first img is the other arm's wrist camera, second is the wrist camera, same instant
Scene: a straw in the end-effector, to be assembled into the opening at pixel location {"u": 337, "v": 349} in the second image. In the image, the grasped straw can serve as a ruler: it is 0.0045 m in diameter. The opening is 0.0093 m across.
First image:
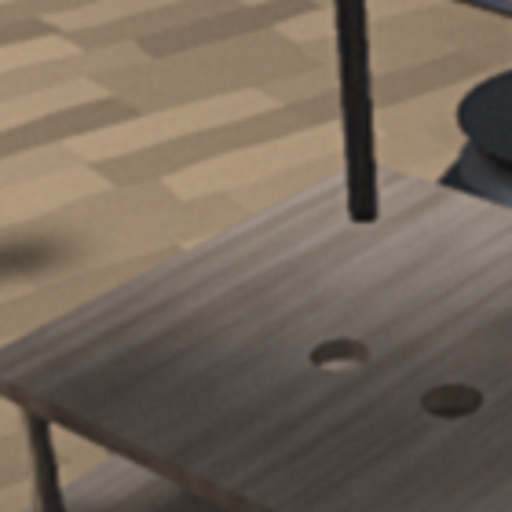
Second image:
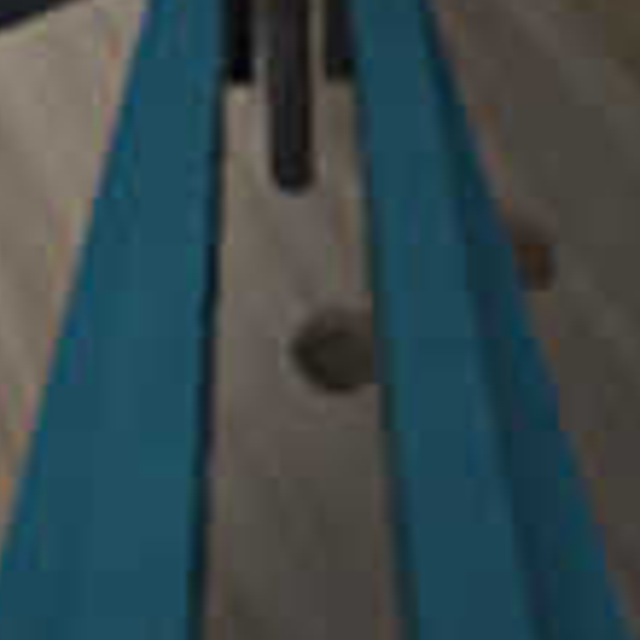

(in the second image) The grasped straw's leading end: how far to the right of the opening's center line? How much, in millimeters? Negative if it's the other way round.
-4.4

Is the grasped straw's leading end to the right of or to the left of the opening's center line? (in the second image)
left

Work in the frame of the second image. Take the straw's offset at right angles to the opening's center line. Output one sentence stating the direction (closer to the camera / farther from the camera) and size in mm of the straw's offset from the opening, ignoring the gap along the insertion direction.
The straw is 6.5 mm farther from the camera.

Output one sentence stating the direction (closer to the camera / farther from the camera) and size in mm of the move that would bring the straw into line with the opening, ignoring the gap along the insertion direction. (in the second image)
Move it 6.5 mm closer to the camera.
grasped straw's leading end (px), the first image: (363, 216)
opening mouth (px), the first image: (340, 354)
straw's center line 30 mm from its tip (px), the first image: (351, 25)
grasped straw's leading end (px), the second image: (291, 174)
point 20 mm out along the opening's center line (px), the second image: (338, 235)
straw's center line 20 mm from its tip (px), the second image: (288, 44)
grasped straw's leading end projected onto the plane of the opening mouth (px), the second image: (294, 288)
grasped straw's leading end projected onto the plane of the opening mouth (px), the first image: (371, 331)

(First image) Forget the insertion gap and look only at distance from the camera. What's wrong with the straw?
Too far from the camera.

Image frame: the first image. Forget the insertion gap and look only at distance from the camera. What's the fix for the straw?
Move it toward the camera.
